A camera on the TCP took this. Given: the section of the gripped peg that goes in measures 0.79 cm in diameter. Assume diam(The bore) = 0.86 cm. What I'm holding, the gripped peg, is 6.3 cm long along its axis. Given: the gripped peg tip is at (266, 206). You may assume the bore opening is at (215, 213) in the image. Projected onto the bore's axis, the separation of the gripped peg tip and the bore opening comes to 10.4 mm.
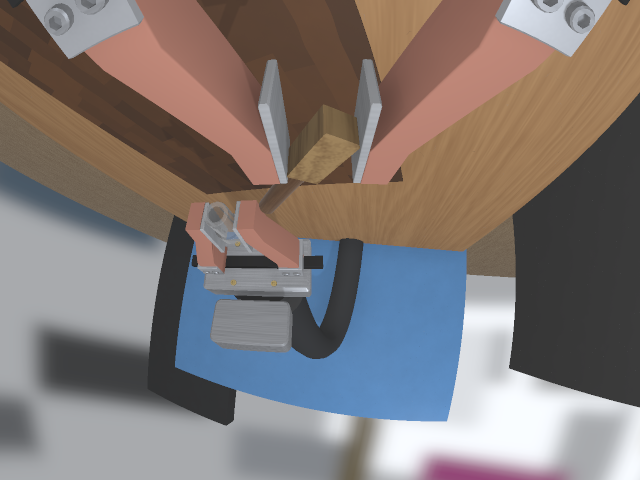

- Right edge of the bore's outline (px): (222, 213)
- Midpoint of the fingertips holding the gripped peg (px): (320, 160)
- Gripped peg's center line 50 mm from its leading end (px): (319, 148)
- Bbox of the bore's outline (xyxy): [207, 206, 223, 221]
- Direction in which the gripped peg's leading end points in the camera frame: [-0.48, 0.24, 0.84]
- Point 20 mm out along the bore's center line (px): (199, 198)
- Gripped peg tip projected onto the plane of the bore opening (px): (270, 214)
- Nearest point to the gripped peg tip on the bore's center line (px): (207, 206)
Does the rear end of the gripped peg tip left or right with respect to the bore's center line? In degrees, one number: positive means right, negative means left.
29
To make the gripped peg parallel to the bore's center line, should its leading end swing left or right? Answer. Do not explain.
Right
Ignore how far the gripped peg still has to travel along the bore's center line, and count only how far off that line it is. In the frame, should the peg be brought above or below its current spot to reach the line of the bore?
Above
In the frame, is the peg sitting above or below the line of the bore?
Below
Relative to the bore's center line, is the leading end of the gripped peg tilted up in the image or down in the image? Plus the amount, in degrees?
0°
